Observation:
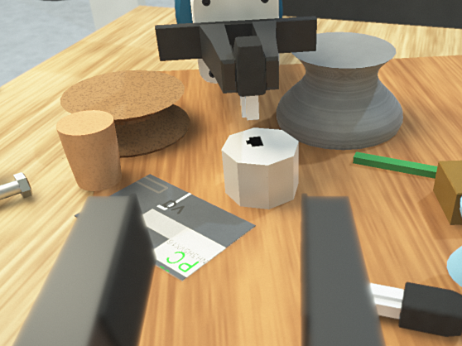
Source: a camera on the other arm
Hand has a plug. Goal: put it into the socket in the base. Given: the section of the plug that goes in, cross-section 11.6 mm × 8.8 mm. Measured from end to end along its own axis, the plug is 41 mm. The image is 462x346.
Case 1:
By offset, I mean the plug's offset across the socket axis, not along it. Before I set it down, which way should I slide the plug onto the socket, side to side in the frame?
Right
